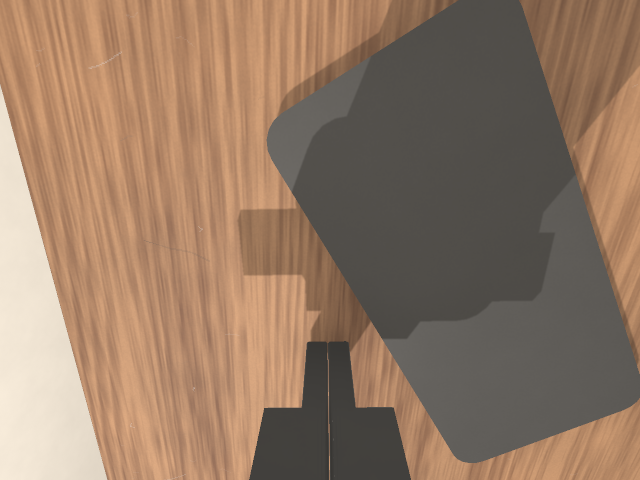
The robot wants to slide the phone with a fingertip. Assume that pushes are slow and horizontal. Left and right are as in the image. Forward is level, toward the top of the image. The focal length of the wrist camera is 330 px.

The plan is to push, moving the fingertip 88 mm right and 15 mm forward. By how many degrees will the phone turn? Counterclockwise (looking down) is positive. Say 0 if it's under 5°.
39

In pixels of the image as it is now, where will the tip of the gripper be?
(559, 322)

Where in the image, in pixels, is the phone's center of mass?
(473, 279)

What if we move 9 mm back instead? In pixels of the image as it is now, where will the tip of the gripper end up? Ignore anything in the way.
(327, 371)
